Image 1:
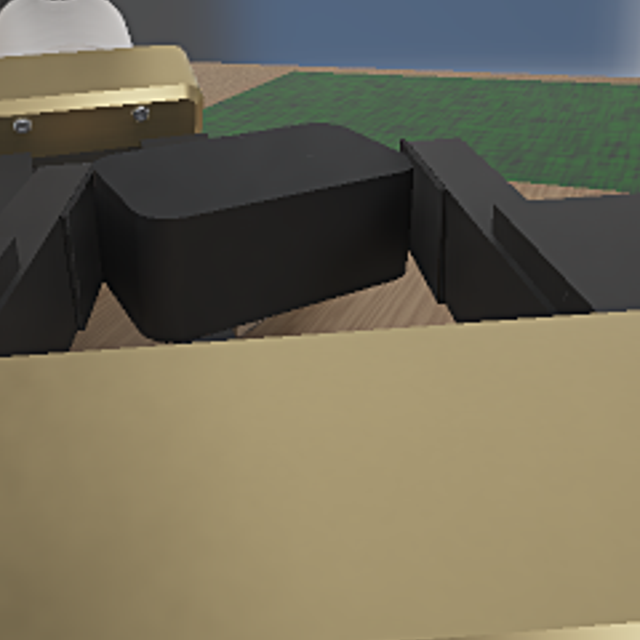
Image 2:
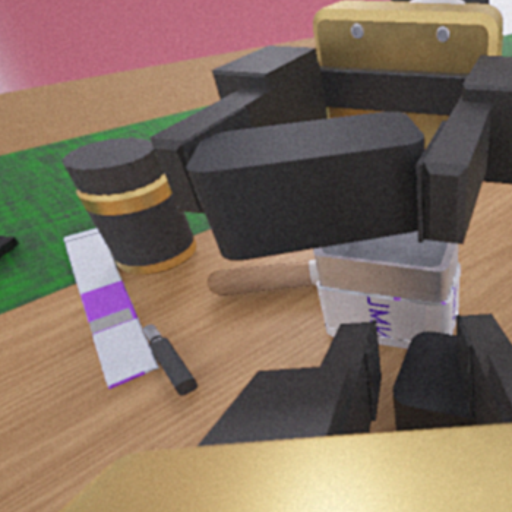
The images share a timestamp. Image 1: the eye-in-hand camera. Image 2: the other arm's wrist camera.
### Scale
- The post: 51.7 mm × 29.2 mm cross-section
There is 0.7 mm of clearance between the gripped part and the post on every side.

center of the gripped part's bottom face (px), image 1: [255, 270]
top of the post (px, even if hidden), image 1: [230, 507]
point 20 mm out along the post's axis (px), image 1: [220, 405]
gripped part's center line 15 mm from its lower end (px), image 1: [255, 201]
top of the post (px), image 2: [387, 242]
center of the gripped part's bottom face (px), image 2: [326, 219]
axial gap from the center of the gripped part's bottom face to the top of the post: 2.7 cm
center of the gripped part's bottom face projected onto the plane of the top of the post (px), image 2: [338, 293]
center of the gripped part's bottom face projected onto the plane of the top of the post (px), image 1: [263, 386]
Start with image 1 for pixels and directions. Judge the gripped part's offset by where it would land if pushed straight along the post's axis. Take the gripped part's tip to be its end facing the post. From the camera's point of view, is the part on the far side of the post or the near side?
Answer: The far side
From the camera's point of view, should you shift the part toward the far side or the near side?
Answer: The near side
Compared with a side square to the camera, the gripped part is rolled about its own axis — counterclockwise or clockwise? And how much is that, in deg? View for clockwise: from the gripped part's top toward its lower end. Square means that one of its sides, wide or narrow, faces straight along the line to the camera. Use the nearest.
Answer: 28° counterclockwise
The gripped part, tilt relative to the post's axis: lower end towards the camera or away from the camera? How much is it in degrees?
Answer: 3° away
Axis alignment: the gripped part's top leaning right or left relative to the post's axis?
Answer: right
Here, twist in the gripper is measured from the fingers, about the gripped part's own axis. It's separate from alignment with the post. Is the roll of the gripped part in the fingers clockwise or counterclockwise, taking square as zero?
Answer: counterclockwise
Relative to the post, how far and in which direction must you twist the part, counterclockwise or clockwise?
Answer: Twist it 27° clockwise.
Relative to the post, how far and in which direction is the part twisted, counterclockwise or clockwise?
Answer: It's twisted 27° counterclockwise.
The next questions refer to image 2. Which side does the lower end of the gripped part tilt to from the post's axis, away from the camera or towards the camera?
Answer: towards
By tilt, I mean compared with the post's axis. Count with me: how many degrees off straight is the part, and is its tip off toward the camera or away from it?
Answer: 4 degrees, toward the camera.
